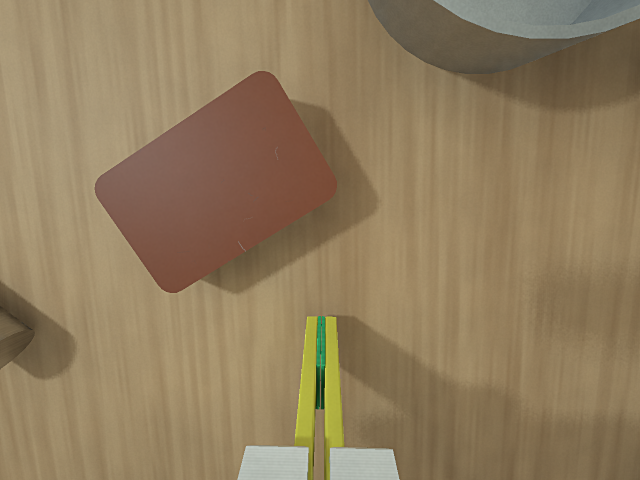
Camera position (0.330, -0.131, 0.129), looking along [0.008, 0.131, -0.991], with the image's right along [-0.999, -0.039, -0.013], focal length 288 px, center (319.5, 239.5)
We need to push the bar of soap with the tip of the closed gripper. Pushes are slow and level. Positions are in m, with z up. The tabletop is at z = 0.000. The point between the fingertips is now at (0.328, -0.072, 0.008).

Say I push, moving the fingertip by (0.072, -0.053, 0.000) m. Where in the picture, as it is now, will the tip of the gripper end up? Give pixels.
(155, 208)

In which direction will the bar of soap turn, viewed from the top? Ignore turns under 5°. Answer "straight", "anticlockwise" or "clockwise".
clockwise

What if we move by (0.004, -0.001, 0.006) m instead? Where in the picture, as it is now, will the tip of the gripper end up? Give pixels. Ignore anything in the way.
(312, 340)
